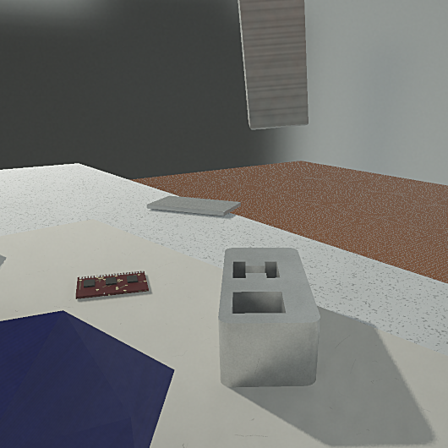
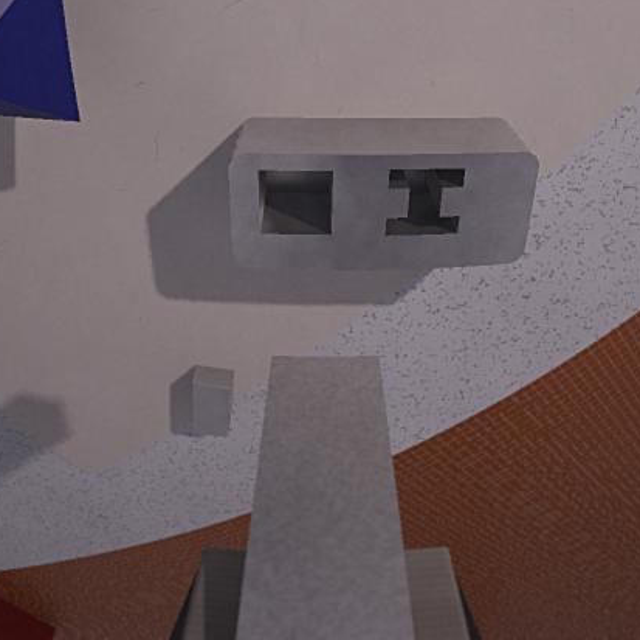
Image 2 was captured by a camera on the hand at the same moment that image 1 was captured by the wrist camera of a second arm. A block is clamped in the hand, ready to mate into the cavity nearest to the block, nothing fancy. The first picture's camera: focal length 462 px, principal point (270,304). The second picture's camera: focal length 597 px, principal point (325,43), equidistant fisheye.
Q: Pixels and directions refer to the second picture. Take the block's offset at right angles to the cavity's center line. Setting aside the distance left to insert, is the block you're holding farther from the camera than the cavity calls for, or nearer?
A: Farther

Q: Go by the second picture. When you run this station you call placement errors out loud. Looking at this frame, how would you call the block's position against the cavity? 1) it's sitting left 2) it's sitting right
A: 2

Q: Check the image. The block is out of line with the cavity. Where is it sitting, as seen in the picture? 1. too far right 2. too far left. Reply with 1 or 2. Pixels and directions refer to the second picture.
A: 1

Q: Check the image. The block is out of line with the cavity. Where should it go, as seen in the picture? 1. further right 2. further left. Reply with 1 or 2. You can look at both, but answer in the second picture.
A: 2

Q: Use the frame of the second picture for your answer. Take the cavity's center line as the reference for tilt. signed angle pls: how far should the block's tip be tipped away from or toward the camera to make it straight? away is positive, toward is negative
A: -5.2°

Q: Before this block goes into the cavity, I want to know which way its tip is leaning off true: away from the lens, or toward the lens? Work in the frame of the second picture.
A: Away from the lens
